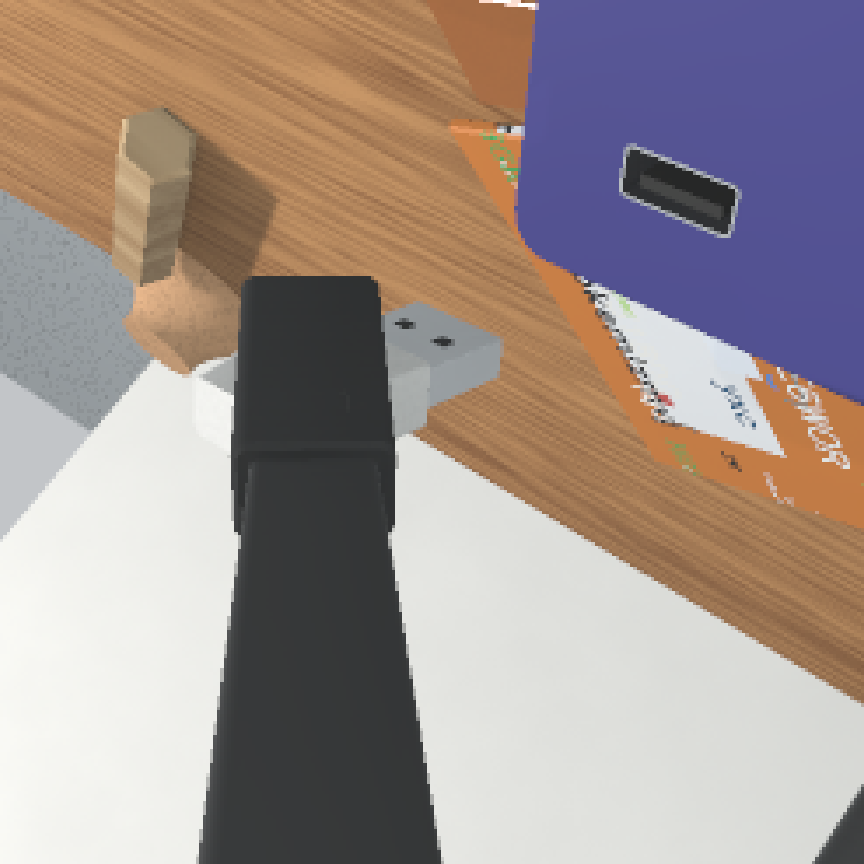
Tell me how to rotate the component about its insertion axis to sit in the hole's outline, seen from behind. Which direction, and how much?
Clockwise, 4.8 degrees

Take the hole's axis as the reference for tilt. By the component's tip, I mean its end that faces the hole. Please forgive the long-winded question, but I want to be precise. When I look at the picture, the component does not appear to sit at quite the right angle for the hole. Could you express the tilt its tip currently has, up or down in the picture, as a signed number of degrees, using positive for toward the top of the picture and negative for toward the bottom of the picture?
-7.8°

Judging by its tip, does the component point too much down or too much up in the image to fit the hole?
down

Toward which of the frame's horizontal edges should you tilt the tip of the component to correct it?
Toward the top edge

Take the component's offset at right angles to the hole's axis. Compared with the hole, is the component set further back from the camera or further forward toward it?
Further back

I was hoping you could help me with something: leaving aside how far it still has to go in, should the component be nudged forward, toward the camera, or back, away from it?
forward
